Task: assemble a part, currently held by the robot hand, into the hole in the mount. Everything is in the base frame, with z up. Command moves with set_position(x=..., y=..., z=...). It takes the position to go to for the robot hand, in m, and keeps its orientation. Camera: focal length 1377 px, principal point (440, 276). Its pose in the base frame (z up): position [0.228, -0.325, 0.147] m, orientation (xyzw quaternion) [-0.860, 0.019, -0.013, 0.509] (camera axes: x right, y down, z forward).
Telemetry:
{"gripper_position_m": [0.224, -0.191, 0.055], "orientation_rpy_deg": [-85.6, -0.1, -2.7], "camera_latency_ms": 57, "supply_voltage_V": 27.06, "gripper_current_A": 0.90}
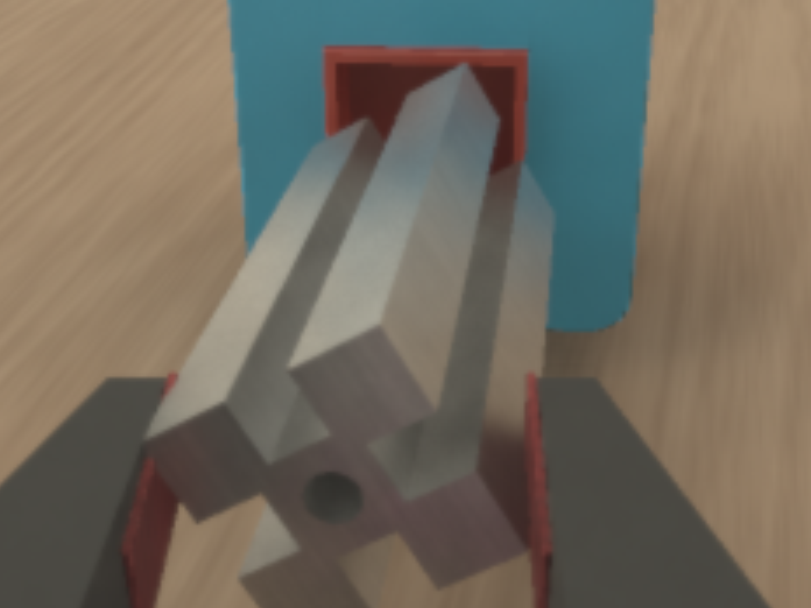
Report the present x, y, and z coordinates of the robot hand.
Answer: [0.224, -0.191, 0.055]
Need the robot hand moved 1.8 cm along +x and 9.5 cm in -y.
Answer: set_position(x=0.242, y=-0.286, z=0.055)
